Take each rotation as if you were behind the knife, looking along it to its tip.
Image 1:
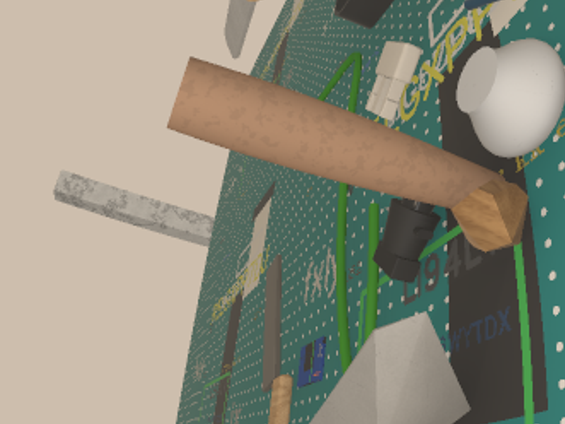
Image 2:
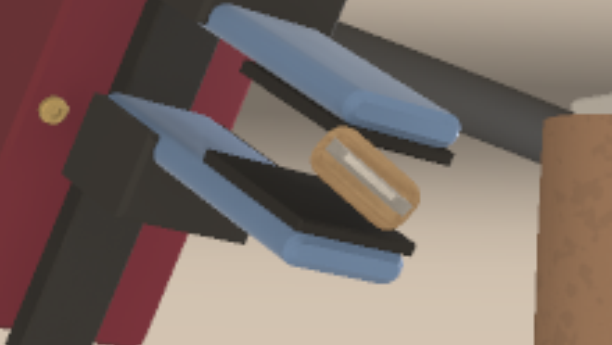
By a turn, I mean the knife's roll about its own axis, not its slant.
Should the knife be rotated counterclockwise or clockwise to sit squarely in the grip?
Clockwise
